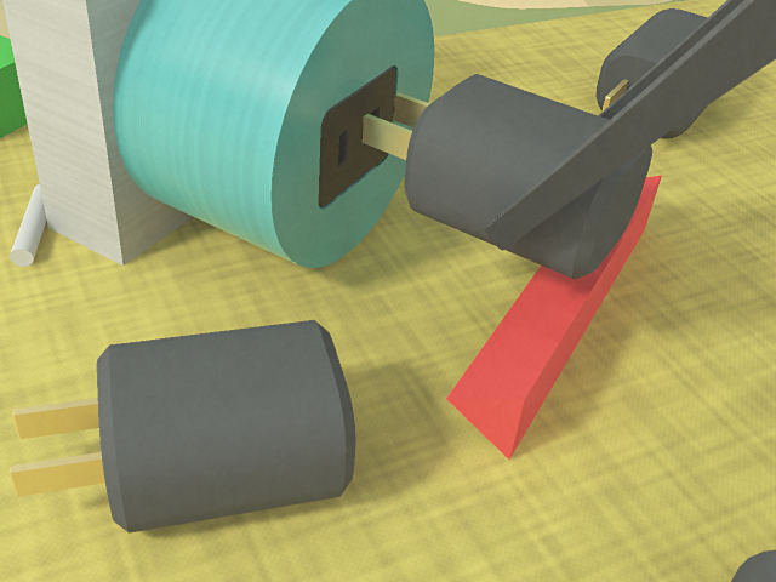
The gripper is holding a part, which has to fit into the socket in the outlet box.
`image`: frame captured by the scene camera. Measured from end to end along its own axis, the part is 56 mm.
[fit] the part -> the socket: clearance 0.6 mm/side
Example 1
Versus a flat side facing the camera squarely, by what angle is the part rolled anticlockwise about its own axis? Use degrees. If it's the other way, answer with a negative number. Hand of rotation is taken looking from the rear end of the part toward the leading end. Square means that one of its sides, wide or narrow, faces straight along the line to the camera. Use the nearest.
32

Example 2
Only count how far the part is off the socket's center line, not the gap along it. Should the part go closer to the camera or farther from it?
Farther

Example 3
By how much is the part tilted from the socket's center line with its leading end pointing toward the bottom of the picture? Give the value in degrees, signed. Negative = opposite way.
-1

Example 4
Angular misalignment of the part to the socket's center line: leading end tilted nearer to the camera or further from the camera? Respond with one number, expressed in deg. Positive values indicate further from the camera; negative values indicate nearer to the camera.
1

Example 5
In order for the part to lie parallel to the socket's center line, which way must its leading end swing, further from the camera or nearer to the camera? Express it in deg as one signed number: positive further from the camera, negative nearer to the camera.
-1

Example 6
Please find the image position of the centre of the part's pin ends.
(379, 116)

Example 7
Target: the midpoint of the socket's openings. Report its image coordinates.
(359, 136)

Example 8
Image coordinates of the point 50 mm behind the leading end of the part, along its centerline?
(591, 198)

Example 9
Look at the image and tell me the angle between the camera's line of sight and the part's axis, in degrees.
63°

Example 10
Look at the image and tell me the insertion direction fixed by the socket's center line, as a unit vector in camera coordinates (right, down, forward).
[-0.85, -0.39, 0.36]

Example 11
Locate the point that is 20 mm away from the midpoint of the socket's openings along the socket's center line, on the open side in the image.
(437, 167)

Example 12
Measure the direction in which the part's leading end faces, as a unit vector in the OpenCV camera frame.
[-0.84, -0.39, 0.38]

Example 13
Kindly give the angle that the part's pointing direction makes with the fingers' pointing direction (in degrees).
58°

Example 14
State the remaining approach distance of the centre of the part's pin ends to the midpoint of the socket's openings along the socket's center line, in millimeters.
3.5 mm

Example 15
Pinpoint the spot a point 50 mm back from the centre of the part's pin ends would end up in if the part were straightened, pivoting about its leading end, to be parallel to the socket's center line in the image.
(593, 196)

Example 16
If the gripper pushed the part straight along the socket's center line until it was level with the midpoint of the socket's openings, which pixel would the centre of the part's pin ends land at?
(366, 111)
